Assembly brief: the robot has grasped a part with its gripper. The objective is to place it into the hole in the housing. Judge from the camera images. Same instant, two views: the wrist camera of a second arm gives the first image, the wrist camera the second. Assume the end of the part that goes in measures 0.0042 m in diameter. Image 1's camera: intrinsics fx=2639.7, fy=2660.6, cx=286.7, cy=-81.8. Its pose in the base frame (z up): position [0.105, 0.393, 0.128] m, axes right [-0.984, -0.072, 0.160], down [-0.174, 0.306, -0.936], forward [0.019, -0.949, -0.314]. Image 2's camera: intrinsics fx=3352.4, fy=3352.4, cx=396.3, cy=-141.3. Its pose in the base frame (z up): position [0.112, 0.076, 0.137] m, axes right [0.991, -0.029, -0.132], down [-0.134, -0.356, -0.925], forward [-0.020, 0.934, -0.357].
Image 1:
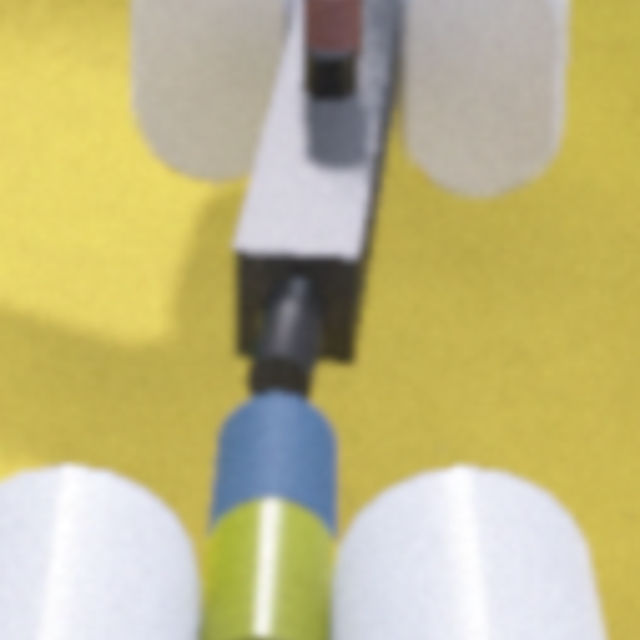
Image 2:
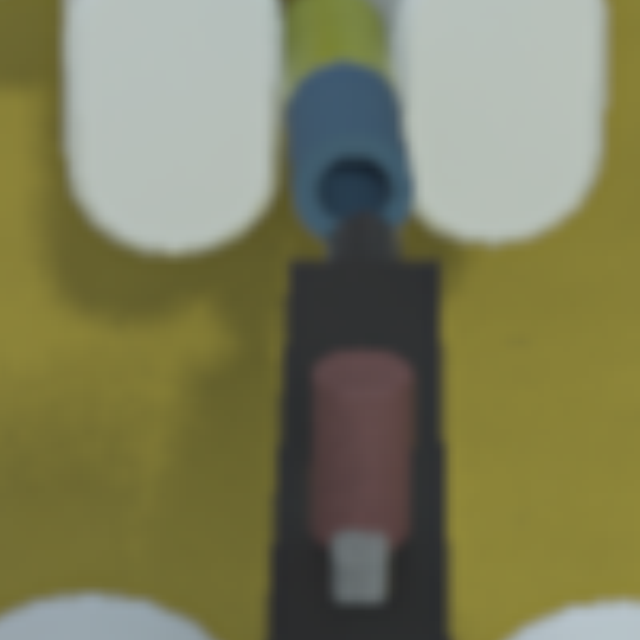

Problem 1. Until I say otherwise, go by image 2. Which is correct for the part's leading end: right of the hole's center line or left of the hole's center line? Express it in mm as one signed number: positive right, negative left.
0.1
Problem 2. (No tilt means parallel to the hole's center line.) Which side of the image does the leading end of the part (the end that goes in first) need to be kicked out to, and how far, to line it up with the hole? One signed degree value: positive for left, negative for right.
4°
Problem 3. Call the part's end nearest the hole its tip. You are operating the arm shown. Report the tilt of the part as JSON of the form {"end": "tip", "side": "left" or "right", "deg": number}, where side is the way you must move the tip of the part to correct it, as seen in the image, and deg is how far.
{"end": "tip", "side": "left", "deg": 4}
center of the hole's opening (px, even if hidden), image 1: (277, 448)
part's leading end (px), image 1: (278, 385)
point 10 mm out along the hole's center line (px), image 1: (282, 364)
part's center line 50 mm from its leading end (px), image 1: (343, 70)
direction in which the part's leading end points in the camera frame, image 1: [-0.10, 0.33, -0.94]
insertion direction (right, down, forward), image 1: [-0.03, 0.34, -0.94]
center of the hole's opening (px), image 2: (354, 190)
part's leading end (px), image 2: (364, 244)
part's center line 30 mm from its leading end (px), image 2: (360, 515)
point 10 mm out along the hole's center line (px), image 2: (365, 265)
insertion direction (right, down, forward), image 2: [-0.07, -0.32, 0.94]
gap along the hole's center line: 7.3 mm
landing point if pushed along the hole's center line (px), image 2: (356, 190)
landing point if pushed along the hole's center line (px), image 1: (274, 448)
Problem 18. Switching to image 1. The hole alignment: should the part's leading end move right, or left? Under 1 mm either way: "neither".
neither
